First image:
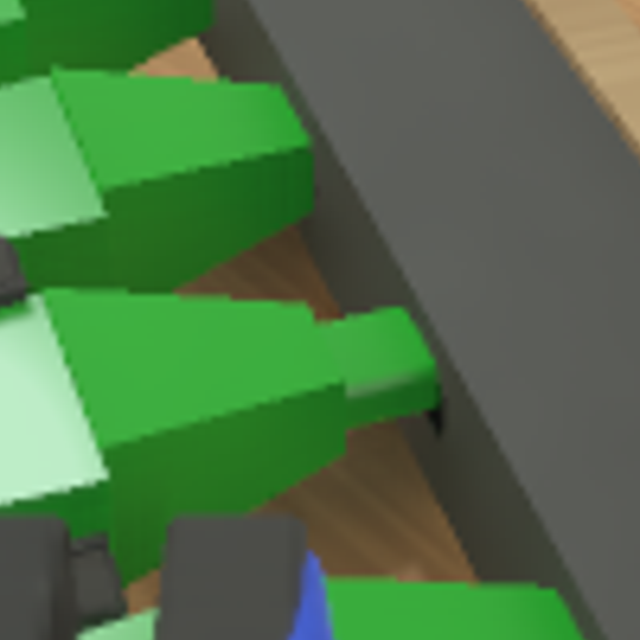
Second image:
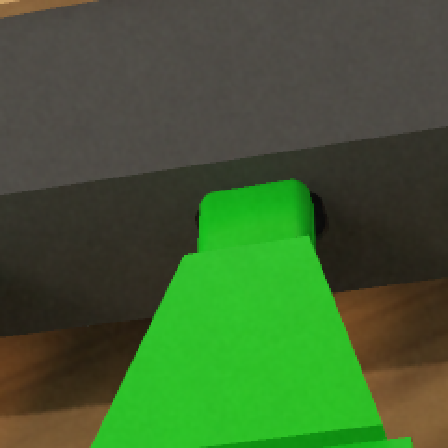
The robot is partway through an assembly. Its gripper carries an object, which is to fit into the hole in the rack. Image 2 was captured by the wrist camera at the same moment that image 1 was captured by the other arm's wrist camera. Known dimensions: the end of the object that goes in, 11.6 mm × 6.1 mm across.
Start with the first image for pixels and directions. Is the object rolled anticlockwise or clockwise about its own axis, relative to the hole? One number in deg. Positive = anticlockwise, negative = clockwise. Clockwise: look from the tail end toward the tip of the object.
1
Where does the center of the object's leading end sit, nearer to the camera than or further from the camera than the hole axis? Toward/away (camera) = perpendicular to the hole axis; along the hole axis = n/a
Nearer
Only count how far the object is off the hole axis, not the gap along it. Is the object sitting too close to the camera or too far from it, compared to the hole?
Too close
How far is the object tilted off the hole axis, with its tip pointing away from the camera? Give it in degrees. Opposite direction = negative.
0
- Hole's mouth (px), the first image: [420, 376]
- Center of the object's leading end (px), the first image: [419, 356]
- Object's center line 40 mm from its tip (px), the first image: [40, 447]
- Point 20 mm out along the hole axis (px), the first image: [235, 420]
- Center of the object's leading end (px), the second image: [257, 205]
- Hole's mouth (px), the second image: [262, 222]
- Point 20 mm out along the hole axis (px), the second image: [262, 373]
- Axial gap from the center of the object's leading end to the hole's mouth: 0.1 mm
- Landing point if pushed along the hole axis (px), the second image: [257, 204]
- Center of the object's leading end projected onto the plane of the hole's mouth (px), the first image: [420, 355]
